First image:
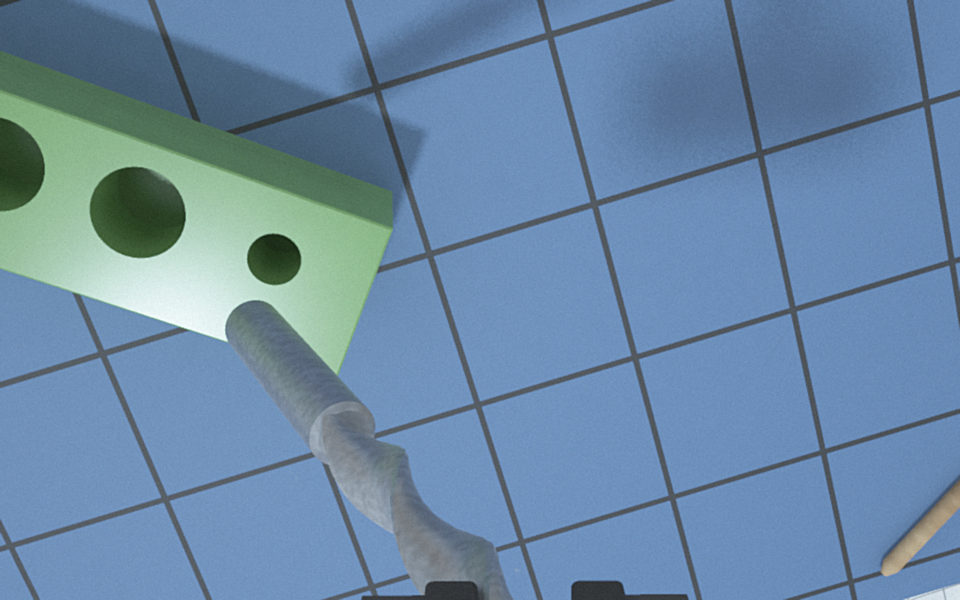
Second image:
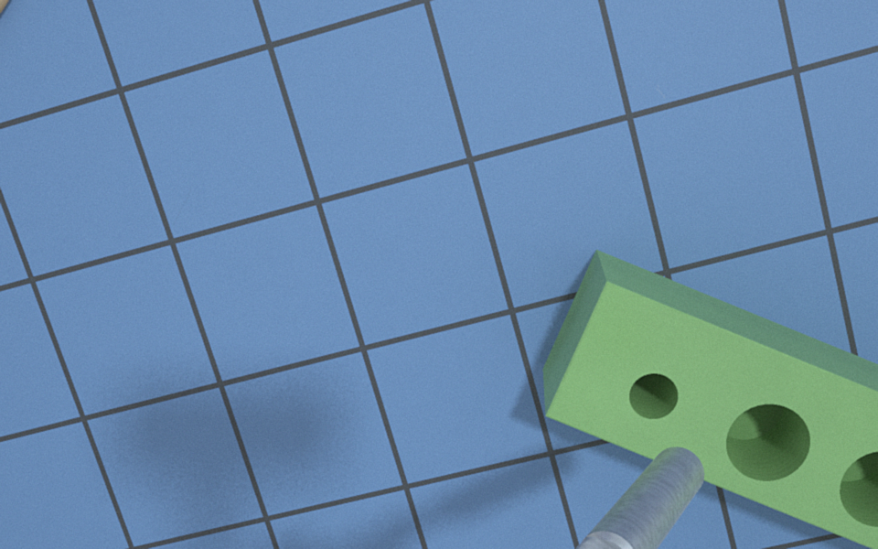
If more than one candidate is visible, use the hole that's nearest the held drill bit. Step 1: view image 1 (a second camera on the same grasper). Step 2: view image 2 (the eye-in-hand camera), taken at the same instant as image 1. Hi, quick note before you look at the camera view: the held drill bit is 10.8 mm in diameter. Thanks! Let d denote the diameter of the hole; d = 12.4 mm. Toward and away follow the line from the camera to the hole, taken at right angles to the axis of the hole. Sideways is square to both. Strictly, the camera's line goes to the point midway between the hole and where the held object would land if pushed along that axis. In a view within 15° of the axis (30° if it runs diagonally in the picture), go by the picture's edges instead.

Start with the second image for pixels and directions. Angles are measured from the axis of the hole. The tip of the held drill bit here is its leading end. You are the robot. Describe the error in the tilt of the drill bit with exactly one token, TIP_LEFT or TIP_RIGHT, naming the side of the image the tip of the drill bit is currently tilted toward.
TIP_RIGHT
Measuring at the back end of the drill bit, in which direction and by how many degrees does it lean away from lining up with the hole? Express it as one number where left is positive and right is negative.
+20°
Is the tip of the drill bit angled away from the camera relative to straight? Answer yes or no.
yes
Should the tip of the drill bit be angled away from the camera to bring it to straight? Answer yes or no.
no
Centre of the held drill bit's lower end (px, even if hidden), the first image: (251, 324)
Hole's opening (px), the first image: (274, 259)
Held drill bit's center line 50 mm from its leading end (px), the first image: (344, 435)
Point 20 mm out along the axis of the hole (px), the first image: (265, 285)
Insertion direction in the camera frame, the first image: [-0.08, -0.31, 0.95]
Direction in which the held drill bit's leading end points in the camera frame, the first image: [-0.45, -0.32, 0.83]
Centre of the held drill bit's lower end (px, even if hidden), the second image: (680, 469)
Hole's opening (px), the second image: (653, 396)
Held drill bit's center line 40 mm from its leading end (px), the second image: (623, 541)
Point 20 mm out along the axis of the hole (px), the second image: (663, 425)
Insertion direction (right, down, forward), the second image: [0.08, -0.23, 0.97]
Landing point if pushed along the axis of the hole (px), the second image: (654, 396)
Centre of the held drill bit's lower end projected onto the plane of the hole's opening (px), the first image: (273, 259)
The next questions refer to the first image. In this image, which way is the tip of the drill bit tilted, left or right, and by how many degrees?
Left, 22 degrees
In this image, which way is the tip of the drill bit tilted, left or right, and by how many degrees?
Left, 22 degrees
